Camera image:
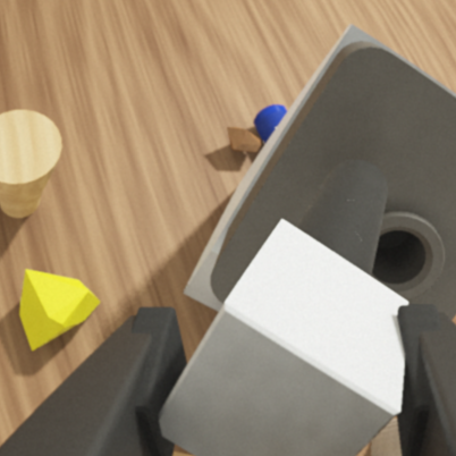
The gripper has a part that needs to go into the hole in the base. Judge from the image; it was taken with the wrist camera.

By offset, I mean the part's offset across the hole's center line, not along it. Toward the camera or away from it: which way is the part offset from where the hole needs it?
Toward

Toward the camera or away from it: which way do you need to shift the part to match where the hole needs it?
Away

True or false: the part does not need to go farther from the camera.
False

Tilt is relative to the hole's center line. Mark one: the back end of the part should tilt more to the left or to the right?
right

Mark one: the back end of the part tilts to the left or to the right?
left

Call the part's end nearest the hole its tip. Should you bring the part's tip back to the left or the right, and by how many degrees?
The left, 9°

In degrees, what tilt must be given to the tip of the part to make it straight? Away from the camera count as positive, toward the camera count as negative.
-4°

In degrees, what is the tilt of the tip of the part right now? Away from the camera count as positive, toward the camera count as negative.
+4°

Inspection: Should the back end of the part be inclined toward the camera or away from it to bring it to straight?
The back end should be inclined 4° away from the camera.

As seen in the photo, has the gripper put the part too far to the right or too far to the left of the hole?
It has put it too far to the left.

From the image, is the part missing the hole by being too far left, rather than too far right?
Yes
